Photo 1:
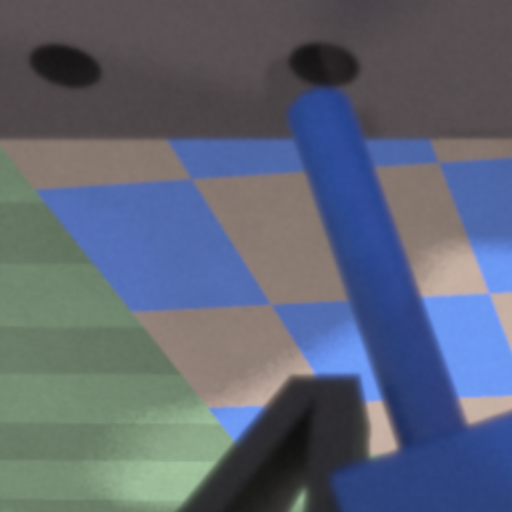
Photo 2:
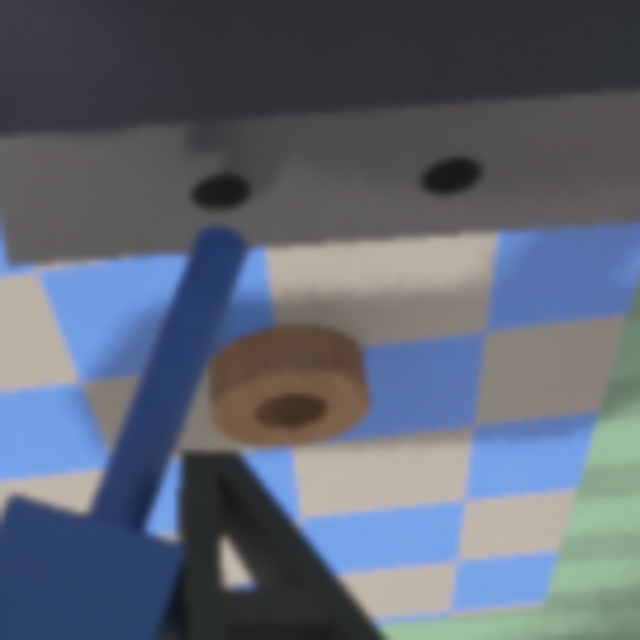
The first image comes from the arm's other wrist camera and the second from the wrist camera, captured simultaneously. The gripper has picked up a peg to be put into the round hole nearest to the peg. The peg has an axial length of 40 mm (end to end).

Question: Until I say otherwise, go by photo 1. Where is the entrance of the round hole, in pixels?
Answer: (324, 65)
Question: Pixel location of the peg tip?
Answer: (316, 102)
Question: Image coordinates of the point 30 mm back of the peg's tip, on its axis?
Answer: (452, 492)
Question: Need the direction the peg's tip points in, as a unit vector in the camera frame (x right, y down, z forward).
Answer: [-0.33, -0.82, 0.47]
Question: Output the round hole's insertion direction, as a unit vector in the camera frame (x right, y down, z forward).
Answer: [0.04, -0.86, 0.51]
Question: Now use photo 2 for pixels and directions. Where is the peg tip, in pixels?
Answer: (225, 237)
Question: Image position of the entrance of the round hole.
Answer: (221, 193)
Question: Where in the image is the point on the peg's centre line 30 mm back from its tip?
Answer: (98, 568)
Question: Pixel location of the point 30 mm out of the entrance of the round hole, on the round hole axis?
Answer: (257, 537)
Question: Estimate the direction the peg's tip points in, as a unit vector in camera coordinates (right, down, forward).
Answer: [0.33, -0.81, 0.48]
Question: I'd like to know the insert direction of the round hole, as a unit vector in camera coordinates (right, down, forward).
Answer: [-0.04, -0.86, 0.50]
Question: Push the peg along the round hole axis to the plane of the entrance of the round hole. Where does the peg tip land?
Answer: (221, 198)
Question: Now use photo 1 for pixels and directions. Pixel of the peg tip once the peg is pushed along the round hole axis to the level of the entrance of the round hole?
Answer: (322, 58)
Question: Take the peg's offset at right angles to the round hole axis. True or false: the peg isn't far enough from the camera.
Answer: True
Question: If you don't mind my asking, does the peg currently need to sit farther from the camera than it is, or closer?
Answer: farther
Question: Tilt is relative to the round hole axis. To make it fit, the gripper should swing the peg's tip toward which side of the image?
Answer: Right
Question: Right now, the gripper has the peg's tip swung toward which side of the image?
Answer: Left
